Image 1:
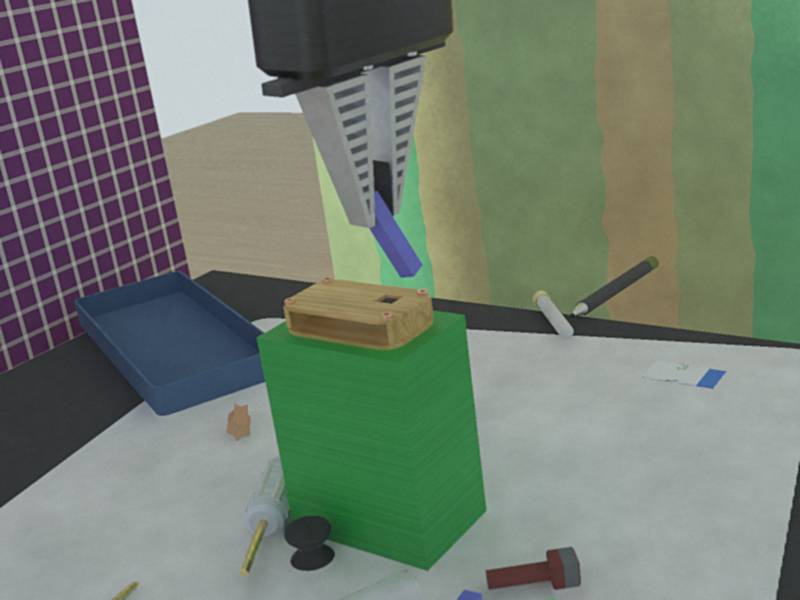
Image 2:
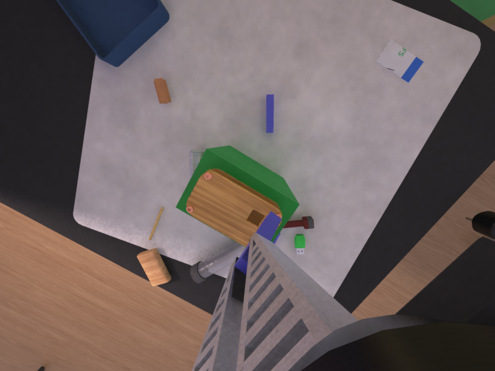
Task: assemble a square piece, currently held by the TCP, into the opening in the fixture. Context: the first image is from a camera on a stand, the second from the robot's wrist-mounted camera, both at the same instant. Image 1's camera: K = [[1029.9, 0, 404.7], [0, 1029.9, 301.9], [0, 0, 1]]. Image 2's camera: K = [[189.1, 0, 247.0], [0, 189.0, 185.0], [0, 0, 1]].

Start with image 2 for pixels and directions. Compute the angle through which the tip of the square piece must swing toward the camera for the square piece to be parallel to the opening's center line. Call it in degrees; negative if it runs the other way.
-11

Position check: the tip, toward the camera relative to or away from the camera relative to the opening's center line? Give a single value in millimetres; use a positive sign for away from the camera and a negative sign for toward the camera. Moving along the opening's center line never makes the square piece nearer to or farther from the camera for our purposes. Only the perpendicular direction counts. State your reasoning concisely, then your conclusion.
Image 2: tip at (272, 218), opening at (255, 218)
Image 1: tip at (411, 271), opening at (389, 298)
Let g be the gap along the axis, d the offset away from image 2's camera, and s the offset to the right in image 2
s ≈ 13.4 mm
In image 2 it looks -0.6 mm out along the axis: 0.39 g + 0.91 d - 0.1 s = -0.6
In image 1 it looks 12.3 mm out along the axis: 0.93 g - 0.35 d - 0.03 s = 12.3
Solving: g = 12.0 mm, d = -4.3 mm
=> -4.3

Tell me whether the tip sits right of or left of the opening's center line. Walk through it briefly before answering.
Tip at (272, 218), opening at (255, 218)
Gap along the axis ≈ 11.9 mm
Pushed straight in, it lands at (272, 212)
Its miss has a component of 16.6 px right
Scale that way ≈ 1.24 px/mm
Offset = 16.6 / 1.24 = 13.4 mm
=> right

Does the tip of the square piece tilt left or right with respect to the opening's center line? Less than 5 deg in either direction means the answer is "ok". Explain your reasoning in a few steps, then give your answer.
Tip at (272, 218)
30 mm back along its center line: (257, 245)
If it were straight, that would be at (276, 239)
The difference has a component of 18.3 px left
At about 1.67 px/mm, that's 18.3 / 1.67 = 11.0 mm
Its back end leans asin(11.0 / 30) = 22° that way, so its tip points right
=> right
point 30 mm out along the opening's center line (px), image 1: (381, 244)
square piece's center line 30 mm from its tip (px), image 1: (383, 226)
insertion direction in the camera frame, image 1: [0.12, 0.92, 0.36]
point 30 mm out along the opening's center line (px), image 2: (254, 236)
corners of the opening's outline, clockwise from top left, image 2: (253, 209), (264, 216), (257, 226), (246, 220)
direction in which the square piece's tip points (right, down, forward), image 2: [0.42, -0.39, 0.82]
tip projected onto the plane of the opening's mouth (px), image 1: (414, 292)

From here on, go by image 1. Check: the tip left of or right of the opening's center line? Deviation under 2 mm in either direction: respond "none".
right

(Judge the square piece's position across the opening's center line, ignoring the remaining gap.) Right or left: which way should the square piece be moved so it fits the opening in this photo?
left

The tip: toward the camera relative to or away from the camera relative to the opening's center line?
away
